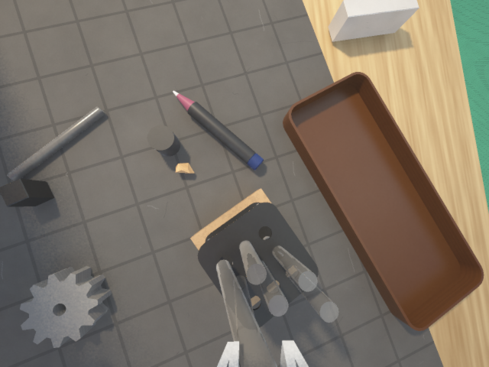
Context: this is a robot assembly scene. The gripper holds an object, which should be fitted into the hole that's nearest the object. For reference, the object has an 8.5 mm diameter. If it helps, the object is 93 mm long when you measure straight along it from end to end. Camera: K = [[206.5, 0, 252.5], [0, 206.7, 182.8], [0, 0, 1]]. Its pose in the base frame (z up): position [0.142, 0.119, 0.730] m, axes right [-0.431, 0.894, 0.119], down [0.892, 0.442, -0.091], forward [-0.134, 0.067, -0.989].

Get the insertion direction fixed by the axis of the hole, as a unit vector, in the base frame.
[0.00, 0.00, -1.00]

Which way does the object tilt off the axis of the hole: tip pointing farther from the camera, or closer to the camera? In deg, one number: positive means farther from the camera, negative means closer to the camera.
-1

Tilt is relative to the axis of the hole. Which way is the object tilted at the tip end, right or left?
Left

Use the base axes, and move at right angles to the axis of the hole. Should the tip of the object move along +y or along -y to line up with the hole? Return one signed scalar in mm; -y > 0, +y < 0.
-1.5

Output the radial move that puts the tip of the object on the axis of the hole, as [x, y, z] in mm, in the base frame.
[-0.7, 1.5, 0.0]

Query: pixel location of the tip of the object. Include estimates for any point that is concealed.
[223, 266]

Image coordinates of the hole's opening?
[226, 262]

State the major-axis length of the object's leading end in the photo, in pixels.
13 px

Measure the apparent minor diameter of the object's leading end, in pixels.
12 px

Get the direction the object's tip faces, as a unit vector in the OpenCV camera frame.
[-0.25, 0.07, 0.97]

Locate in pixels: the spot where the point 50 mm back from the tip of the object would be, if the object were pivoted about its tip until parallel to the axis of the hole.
[219, 307]

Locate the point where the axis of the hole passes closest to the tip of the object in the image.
[225, 266]

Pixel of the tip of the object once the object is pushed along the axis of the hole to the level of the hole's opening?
[223, 262]

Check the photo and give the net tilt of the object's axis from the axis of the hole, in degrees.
8°
